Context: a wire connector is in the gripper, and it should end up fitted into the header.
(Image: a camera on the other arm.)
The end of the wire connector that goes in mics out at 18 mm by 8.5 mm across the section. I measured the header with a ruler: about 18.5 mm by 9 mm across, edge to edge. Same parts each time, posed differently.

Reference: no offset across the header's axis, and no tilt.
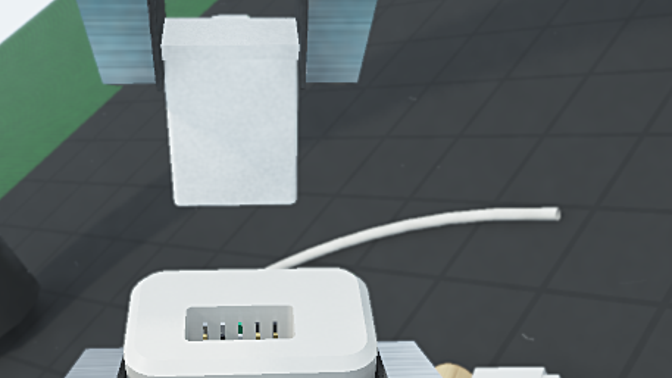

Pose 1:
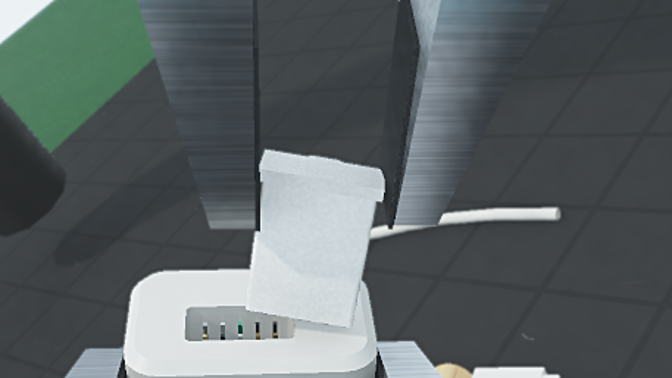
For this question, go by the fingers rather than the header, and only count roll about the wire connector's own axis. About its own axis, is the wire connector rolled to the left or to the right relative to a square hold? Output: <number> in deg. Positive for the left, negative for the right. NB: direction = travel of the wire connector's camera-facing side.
+8

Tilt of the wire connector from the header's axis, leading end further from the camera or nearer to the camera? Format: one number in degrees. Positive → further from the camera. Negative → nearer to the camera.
-10

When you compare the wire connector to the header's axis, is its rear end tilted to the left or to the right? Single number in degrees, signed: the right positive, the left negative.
+8

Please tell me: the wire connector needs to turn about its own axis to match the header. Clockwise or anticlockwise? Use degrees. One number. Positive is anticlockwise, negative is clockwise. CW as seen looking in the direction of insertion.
+9
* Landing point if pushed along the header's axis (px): (300, 319)
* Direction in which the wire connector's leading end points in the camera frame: [-0.15, 0.86, 0.49]

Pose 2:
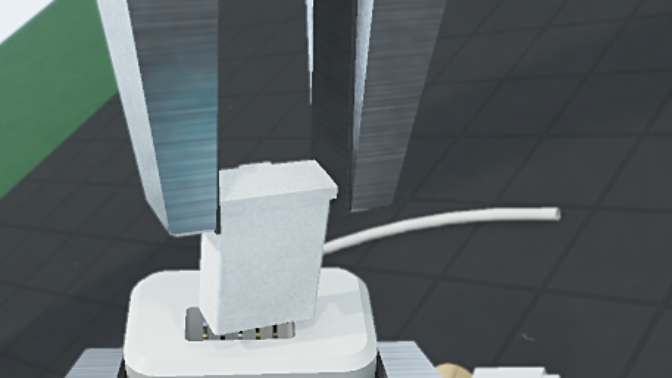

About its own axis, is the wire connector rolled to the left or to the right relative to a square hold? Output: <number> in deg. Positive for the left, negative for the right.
-3

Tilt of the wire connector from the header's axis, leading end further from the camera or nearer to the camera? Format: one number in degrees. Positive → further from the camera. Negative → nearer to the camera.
-3

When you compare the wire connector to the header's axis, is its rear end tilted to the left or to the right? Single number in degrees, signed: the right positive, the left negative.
+5

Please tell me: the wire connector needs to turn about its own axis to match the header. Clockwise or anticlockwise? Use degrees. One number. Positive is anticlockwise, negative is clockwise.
-20
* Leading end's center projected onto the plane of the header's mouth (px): (257, 325)
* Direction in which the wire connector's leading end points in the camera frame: [-0.10, 0.80, 0.59]

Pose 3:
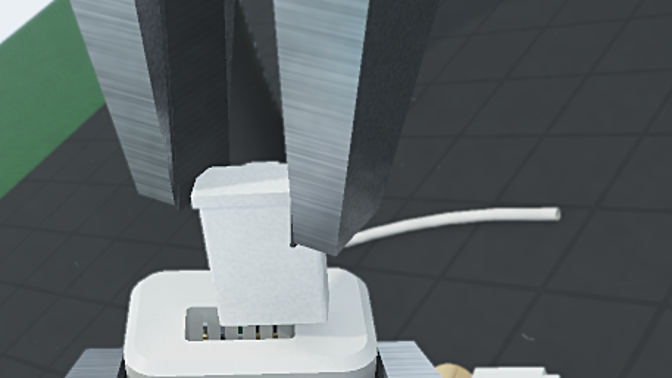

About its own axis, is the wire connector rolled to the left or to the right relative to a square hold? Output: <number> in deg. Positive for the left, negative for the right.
-25

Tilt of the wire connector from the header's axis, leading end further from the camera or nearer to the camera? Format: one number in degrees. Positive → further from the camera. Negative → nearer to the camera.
-3

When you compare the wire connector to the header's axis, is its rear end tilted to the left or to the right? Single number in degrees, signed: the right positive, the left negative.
-6

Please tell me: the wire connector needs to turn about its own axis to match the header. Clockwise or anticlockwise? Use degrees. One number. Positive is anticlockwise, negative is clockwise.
+7
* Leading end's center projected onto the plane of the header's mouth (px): (275, 322)
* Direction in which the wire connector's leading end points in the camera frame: [0.08, 0.79, 0.60]

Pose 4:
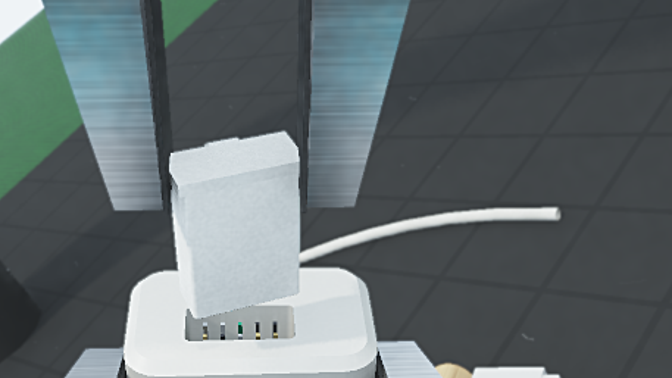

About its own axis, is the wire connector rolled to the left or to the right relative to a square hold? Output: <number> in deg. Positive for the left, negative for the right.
-19

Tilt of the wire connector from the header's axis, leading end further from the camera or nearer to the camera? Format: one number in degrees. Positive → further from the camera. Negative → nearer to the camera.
0

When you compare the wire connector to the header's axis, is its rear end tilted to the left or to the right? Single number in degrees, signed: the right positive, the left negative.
-1

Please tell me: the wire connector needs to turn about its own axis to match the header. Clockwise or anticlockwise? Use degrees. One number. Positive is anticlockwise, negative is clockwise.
-19
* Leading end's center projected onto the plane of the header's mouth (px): (241, 329)
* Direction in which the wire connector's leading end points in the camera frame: [-0.01, 0.76, 0.65]

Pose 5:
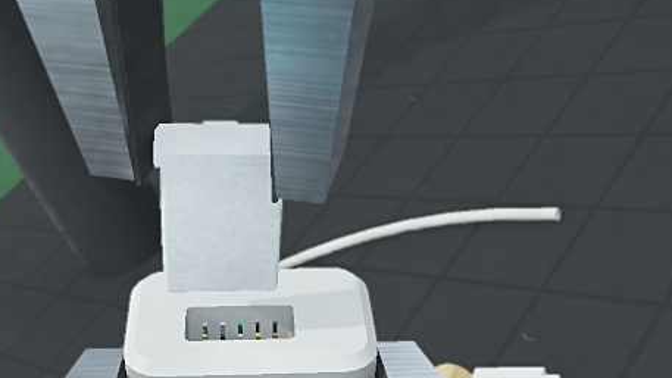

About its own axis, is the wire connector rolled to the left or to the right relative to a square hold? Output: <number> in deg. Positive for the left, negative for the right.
-19

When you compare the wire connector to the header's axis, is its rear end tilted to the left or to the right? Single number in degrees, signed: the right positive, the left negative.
+3

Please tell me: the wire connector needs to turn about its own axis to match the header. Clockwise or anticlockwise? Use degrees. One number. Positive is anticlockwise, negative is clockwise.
-3
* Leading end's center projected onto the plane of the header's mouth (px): (222, 323)
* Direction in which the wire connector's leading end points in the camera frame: [-0.07, 0.76, 0.64]
